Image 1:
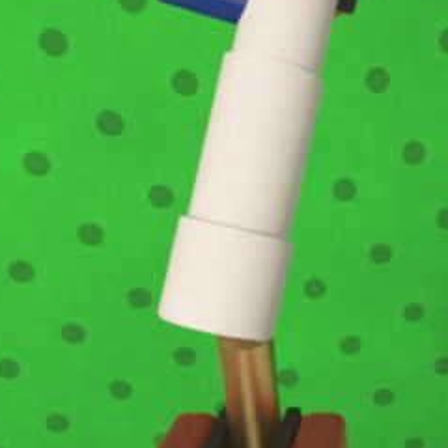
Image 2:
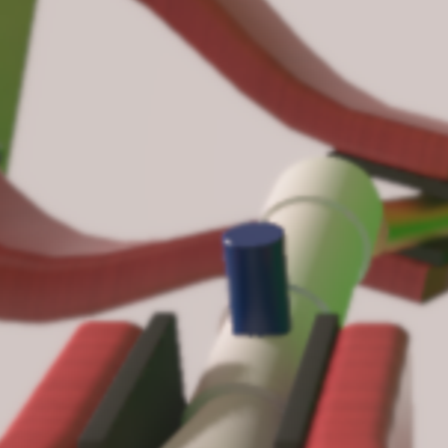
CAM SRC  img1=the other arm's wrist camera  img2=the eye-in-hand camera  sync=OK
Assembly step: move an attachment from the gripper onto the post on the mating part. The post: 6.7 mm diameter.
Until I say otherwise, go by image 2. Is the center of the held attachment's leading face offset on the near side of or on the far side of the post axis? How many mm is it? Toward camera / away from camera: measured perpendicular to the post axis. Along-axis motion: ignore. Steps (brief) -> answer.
Image 2: leading end at [327, 206], post at [363, 230]
Image 1: leading end at [215, 327], post at [244, 335]
Let g be the gap along the axis, d the offset away from image 2's camera, and s the offset downward in image 2
s ≈ -3.6 mm
In image 2 it looks 3.6 mm out along the axis: 0.53 g + 0.85 d + 0.02 s = 3.6
In image 1 it looks 1.4 mm out along the axis: 0.86 g - 0.5 d + 0.08 s = 1.4
Solving: g = 3.3 mm, d = 2.3 mm
So: Far side, 2.3 mm

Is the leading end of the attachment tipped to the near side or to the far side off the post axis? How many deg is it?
Far side, 20°
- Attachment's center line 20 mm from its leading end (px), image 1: [254, 158]
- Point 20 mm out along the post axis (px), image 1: [226, 178]
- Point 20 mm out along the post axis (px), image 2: [263, 251]
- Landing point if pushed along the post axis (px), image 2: [342, 204]
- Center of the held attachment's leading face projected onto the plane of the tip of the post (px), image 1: [219, 351]

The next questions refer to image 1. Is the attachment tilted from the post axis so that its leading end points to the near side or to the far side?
Near side

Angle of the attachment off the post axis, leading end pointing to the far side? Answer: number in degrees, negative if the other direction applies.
-23
